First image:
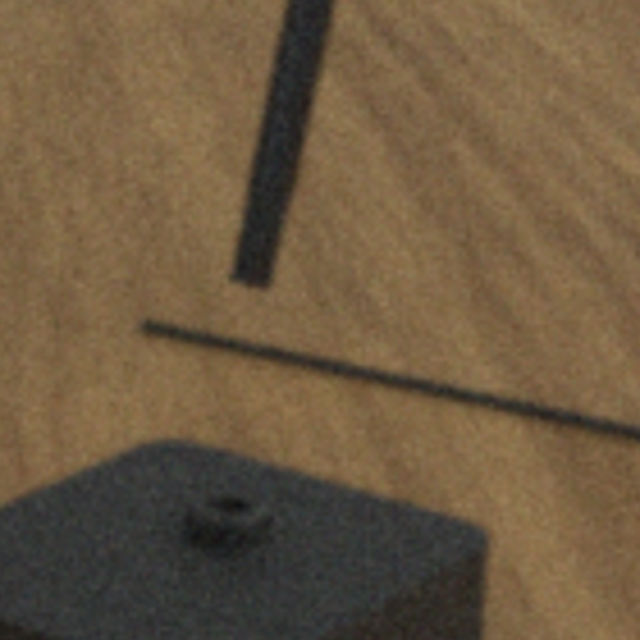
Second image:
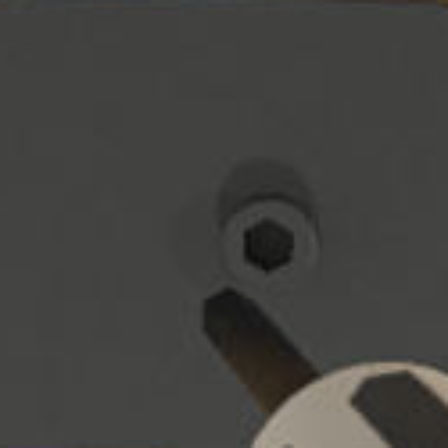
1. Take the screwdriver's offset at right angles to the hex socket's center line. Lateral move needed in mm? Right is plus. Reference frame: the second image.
1.3 mm
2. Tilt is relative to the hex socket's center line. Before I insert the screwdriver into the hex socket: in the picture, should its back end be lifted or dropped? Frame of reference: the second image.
Lifted
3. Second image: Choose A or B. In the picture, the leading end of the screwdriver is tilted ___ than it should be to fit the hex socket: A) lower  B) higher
B
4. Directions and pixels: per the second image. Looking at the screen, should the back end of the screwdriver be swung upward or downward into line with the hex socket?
upward
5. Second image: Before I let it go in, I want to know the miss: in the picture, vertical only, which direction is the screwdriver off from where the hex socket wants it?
Down
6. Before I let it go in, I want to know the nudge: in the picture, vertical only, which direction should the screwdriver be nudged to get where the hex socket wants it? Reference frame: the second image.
Up
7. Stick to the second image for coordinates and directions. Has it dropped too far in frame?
Yes
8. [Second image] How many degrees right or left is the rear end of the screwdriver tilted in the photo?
15° right.
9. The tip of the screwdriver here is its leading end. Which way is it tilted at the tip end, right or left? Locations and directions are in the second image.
left
